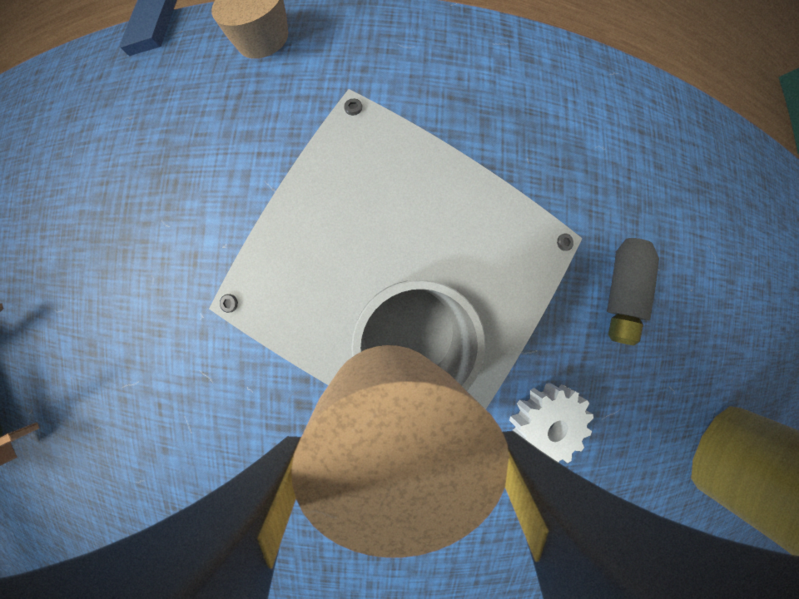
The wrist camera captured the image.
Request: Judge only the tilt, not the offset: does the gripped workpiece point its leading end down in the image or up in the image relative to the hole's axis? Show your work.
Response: Leading end at [388, 402]
30 mm back along its center line: [401, 471]
If it were straight, that would be at [396, 461]
The difference has a component of 11.1 px down in the image
At about 5.25 px/mm, that's 11.1 / 5.25 = 2.1 mm
Its rear end leans asin(2.1 / 30) = 4° that way, so its leading end points up in the image
Answer: Up
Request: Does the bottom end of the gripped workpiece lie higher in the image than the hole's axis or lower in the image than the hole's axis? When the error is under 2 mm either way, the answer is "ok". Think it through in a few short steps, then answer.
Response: Leading end at [388, 402], hole at [420, 348]
Gap along the axis ≈ 16.4 mm
Pushed straight in, it lands at [385, 384]
Its miss has a component of 35.3 px down in the image
Scale that way ≈ 3.46 px/mm
Offset = 35.3 / 3.46 = 10.2 mm
Answer: Lower
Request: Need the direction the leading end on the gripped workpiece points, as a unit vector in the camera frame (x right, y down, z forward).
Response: [-0.10, -0.11, 0.99]
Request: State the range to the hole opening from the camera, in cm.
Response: 10.2 cm
